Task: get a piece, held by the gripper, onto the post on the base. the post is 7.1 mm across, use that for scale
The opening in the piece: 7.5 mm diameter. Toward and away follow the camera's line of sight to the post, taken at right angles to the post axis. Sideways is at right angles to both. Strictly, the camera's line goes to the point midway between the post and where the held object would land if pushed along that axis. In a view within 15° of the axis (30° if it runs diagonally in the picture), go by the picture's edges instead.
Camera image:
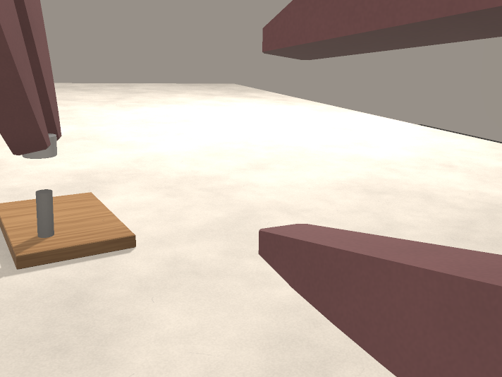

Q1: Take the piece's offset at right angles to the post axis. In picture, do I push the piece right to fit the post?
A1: Yes

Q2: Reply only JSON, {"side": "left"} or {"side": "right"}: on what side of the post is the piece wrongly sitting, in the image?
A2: {"side": "left"}

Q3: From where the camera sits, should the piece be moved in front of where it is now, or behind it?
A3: in front

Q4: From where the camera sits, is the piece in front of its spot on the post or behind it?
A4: behind
